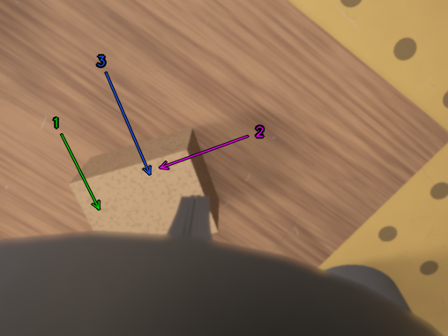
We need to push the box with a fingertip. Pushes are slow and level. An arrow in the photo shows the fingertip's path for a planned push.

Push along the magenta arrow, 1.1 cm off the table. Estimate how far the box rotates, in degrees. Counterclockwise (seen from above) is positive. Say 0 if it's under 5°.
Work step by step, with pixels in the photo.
The push goes from (247, 136) to (160, 167).
In the photo, it goes mostly left.
The center of mass is at (151, 192). Projected to the push's height, it's at (153, 187).
The push's line passes above the center of mass.
Pushing left, above the center of mass, turns it counterclockwise.
Answer: 14
